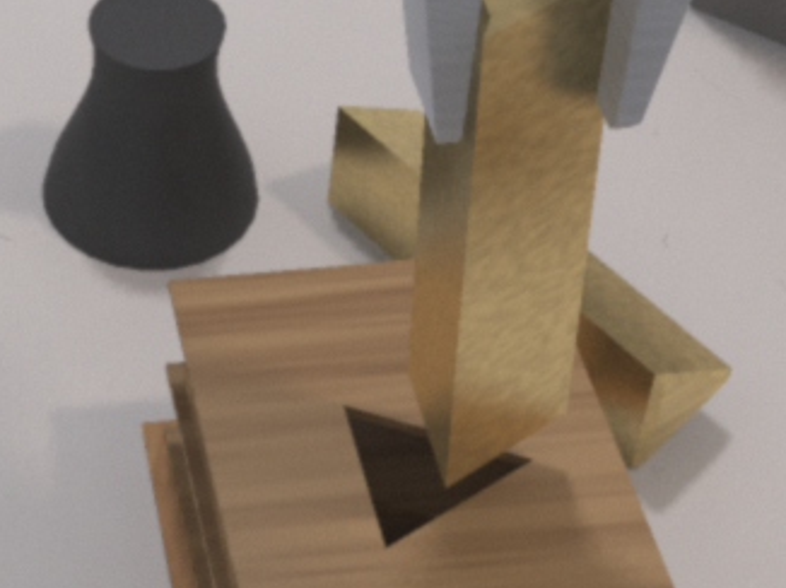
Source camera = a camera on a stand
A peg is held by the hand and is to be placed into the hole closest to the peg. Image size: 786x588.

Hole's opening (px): (420, 469)
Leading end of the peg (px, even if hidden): (472, 430)
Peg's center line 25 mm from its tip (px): (486, 279)
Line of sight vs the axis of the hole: 44°
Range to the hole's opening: 31.6 cm
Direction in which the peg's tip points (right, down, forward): [0.06, 0.75, 0.65]
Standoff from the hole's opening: 6.1 mm
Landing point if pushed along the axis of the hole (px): (467, 464)

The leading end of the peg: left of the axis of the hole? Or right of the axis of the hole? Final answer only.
Right

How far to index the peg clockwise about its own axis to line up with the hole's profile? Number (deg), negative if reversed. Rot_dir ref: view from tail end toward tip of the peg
0

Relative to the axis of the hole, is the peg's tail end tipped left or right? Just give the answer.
Left

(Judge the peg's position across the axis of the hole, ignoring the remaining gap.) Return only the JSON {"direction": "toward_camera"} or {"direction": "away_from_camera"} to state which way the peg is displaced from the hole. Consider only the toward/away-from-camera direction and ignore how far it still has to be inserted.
{"direction": "away_from_camera"}
